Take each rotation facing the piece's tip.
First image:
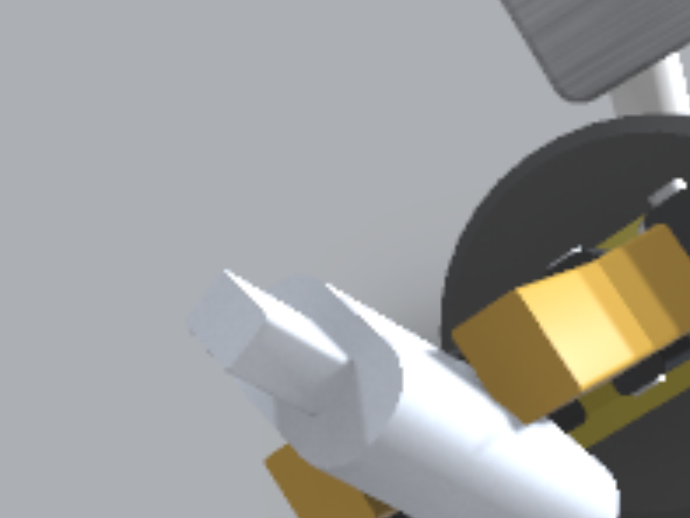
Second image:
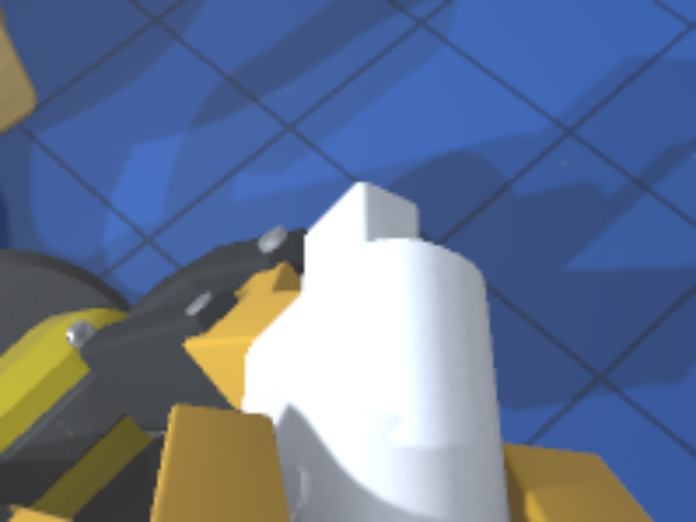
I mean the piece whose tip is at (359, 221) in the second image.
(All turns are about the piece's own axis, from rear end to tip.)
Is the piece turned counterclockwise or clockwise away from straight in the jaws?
counterclockwise
